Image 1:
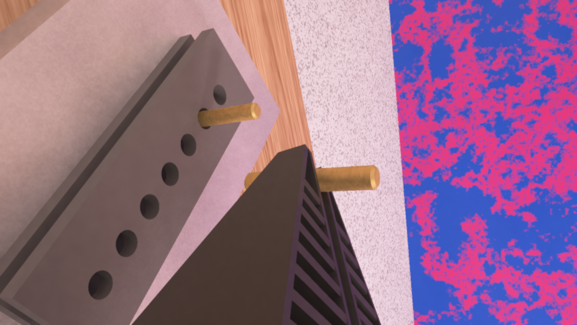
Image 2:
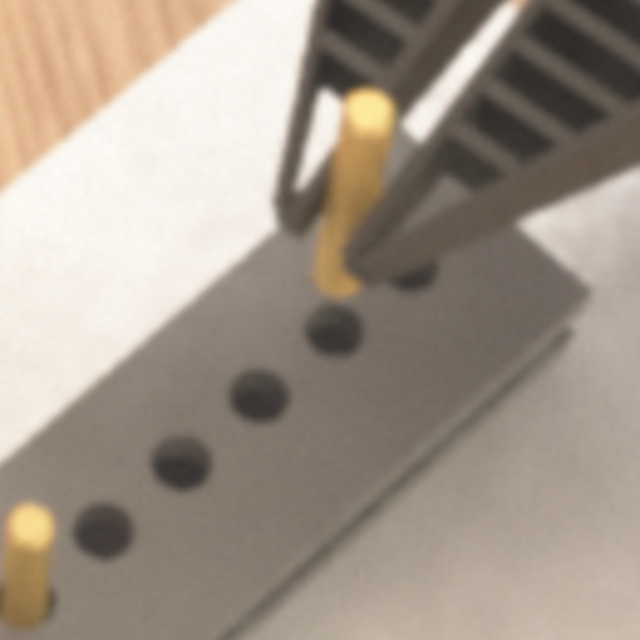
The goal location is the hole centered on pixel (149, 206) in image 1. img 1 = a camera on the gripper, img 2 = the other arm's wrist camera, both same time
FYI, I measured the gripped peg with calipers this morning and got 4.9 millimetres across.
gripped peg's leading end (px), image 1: (248, 183)
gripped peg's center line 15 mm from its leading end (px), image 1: (309, 180)
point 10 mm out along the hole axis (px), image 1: (177, 205)
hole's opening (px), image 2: (258, 396)
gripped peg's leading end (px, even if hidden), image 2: (338, 278)
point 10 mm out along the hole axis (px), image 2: (268, 354)
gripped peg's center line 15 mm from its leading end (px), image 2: (352, 197)
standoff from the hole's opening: 35.5 mm
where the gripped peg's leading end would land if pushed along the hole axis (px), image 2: (295, 436)
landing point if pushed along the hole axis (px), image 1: (137, 190)

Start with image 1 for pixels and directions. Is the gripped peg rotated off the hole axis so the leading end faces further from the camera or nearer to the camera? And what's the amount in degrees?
2° nearer

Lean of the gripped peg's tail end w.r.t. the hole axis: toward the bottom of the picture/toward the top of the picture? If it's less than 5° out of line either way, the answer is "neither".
neither

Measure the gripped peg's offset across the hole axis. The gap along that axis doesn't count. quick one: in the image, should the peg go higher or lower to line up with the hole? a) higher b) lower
b

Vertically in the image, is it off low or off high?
High

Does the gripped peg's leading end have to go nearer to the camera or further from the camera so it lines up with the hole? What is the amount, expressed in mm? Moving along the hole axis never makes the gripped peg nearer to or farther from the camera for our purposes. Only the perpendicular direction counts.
4.1 mm further

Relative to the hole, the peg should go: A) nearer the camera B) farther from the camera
B
